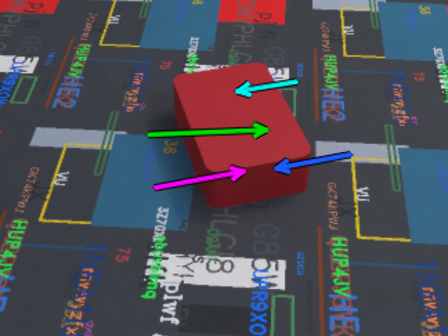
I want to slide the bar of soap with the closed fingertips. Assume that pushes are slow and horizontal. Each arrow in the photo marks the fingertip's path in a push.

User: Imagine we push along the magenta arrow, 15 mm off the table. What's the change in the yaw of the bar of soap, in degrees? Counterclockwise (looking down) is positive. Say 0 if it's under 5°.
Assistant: 21

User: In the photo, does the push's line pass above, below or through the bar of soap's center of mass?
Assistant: Below it

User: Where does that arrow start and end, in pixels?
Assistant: From [155, 187] to [243, 171]
